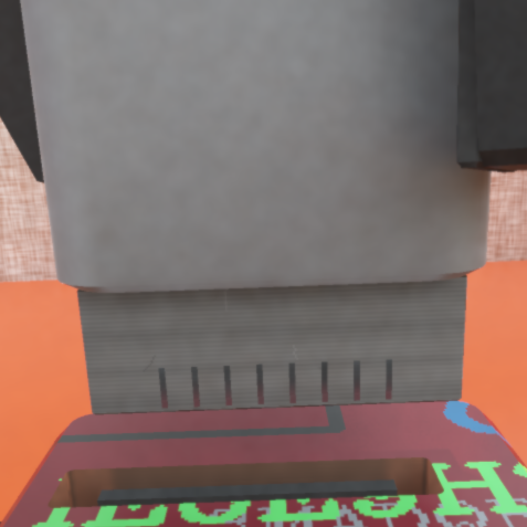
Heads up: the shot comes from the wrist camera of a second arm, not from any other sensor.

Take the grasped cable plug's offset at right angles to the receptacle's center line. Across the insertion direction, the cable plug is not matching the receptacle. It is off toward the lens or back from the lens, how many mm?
Back from the lens, 4.2 mm.
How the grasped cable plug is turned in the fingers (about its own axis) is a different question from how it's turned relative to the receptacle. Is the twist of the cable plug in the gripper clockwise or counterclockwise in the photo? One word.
counterclockwise
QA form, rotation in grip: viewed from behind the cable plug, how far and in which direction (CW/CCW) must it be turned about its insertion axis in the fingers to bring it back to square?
31° CW
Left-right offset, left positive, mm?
-2.8 mm
